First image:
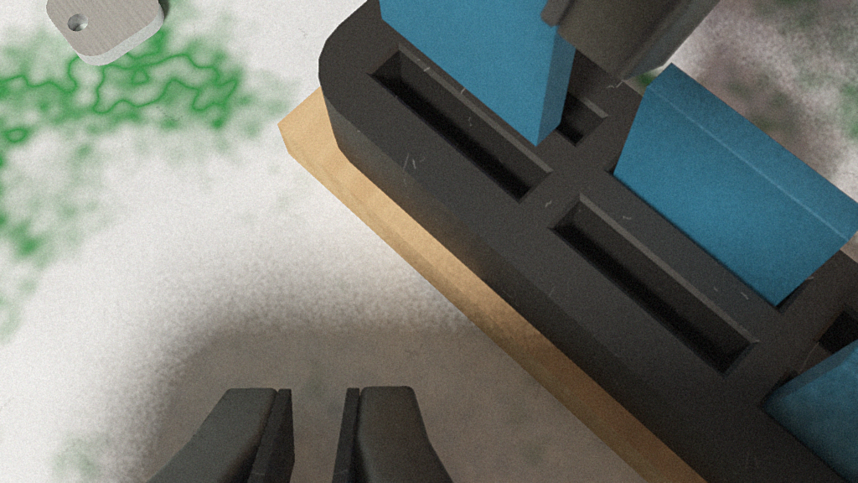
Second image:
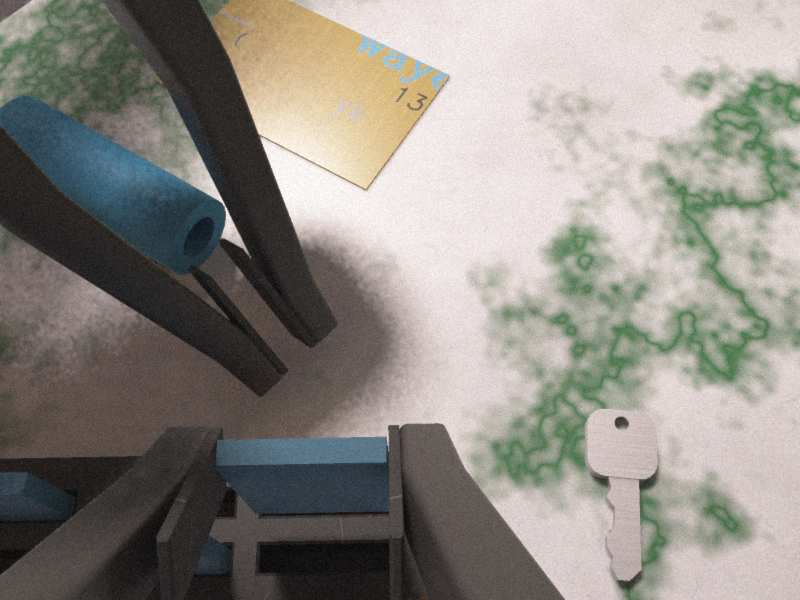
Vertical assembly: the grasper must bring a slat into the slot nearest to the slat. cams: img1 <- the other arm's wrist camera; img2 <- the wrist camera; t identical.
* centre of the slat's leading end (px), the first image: (468, 70)
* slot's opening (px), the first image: (457, 120)
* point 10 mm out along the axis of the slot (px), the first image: (457, 86)
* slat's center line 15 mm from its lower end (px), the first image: (468, 8)
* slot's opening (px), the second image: (328, 501)
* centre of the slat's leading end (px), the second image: (323, 501)
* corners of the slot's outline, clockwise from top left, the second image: (262, 489), (395, 486), (395, 513), (261, 515)
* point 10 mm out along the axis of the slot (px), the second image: (324, 492)
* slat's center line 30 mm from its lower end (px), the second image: (307, 465)
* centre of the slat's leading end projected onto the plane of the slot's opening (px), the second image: (328, 511)
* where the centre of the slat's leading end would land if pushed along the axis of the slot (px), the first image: (467, 110)

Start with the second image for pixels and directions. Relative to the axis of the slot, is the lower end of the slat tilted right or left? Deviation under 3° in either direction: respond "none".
none

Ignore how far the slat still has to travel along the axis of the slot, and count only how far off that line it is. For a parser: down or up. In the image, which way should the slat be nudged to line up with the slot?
up

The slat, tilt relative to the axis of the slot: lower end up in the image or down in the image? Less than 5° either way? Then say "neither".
neither

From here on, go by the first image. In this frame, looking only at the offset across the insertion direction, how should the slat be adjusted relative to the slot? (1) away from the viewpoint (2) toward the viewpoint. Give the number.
2

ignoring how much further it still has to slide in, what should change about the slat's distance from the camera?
make it closer
